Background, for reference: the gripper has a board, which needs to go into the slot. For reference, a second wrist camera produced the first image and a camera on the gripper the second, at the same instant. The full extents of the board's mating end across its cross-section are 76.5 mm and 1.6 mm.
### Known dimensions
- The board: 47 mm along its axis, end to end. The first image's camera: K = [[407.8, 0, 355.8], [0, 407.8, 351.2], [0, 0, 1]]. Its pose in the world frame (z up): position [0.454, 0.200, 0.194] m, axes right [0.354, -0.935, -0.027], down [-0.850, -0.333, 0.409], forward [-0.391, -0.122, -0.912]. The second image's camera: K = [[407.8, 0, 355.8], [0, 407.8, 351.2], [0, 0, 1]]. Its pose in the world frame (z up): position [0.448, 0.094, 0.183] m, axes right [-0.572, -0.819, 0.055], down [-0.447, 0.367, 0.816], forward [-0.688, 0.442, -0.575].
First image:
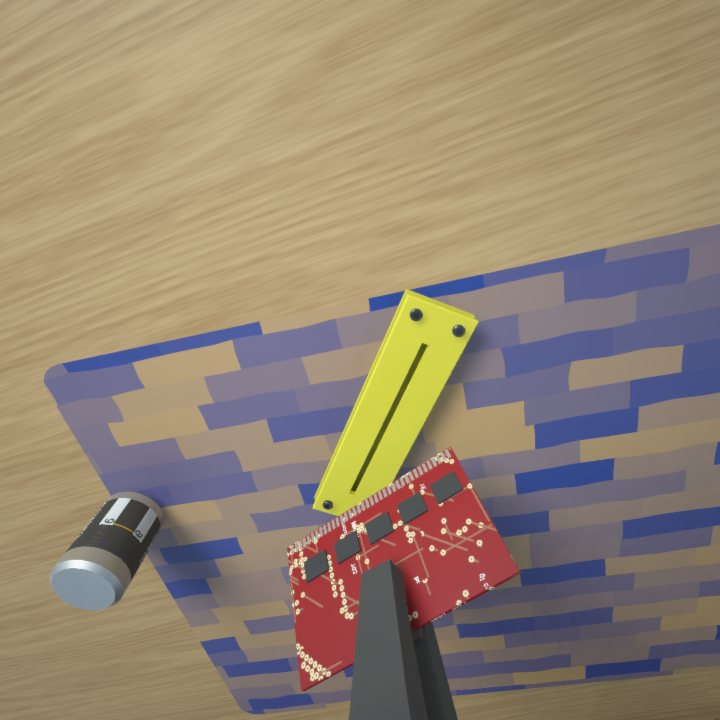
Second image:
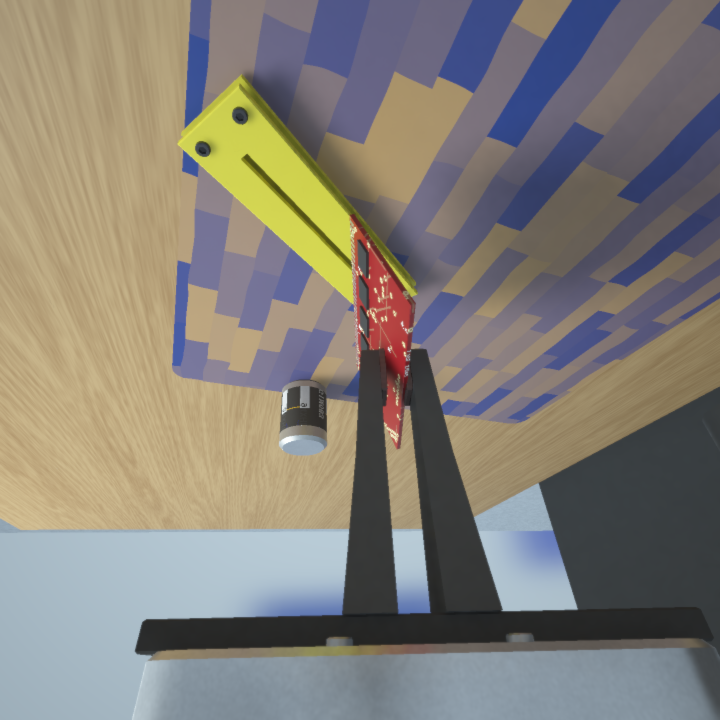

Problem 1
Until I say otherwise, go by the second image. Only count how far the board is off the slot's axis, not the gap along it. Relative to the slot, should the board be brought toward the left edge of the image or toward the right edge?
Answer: It should be brought toward the left edge.
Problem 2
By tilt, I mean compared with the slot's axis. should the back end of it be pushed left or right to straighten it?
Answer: left
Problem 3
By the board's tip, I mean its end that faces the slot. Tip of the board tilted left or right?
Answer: Left
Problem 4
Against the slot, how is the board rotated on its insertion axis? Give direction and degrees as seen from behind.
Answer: Clockwise 34°
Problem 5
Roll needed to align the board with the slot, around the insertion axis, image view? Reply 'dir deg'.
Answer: ccw 34
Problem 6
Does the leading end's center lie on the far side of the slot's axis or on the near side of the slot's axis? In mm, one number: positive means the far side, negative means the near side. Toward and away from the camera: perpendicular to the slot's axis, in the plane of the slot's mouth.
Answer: +17.5
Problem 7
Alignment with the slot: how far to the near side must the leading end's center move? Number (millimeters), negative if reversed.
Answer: +17.5
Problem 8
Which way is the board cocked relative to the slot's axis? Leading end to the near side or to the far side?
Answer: far side
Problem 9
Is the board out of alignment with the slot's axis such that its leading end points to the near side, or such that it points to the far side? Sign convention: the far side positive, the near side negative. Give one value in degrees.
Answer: +7
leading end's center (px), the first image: (366, 499)
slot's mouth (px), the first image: (385, 426)
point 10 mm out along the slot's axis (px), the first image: (386, 441)
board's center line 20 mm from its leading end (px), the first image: (380, 548)
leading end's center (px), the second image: (355, 302)
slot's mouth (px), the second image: (320, 234)
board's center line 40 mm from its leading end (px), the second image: (396, 377)
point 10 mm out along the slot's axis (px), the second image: (320, 251)
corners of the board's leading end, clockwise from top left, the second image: (349, 219), (354, 218), (359, 361), (356, 362)
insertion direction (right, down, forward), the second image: [-0.05, -0.82, 0.58]
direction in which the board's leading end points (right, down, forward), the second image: [-0.34, -0.70, 0.63]
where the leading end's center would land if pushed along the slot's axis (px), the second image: (352, 267)
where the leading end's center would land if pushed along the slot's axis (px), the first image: (366, 465)
